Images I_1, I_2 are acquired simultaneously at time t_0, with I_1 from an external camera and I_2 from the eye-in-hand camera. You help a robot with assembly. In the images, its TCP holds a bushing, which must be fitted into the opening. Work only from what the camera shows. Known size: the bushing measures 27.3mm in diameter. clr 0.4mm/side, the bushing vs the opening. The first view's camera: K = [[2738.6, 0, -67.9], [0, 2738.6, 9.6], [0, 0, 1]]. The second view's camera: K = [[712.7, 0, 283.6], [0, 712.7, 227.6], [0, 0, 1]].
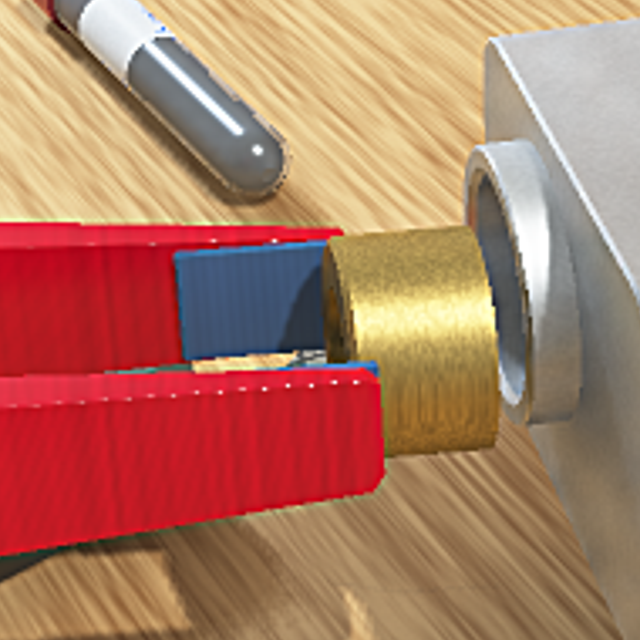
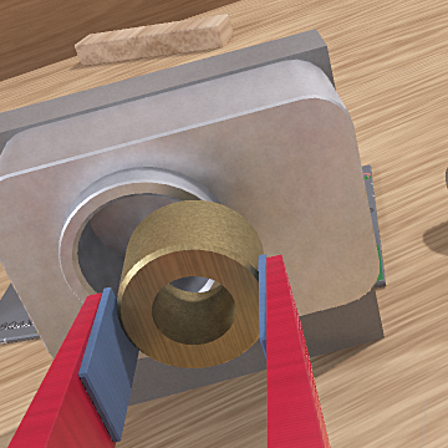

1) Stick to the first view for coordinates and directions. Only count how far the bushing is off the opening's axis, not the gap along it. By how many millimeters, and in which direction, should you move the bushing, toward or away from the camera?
7.7 mm away from the camera
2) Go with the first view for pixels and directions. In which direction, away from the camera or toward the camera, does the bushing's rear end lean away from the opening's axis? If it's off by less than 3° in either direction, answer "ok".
ok
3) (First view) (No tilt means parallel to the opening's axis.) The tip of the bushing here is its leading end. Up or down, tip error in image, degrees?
Down 3°
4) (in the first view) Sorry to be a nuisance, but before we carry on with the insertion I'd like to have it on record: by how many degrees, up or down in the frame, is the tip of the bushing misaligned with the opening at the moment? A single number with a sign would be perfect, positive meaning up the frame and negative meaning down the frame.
-3°
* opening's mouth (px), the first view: [495, 285]
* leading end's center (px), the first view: [477, 336]
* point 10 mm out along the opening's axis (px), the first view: [415, 296]
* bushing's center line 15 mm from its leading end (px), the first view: [353, 346]
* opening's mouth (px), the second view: [147, 258]
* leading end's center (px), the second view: [195, 261]
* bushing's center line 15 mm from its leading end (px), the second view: [194, 304]
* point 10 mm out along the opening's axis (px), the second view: [146, 286]
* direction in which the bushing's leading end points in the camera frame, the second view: [-0.09, -0.48, 0.87]
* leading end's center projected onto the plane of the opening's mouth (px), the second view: [195, 249]
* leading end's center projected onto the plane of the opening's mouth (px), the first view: [514, 332]
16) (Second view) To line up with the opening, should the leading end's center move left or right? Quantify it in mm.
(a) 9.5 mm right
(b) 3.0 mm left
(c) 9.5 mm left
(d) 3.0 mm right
c
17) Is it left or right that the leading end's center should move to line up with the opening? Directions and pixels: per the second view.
left
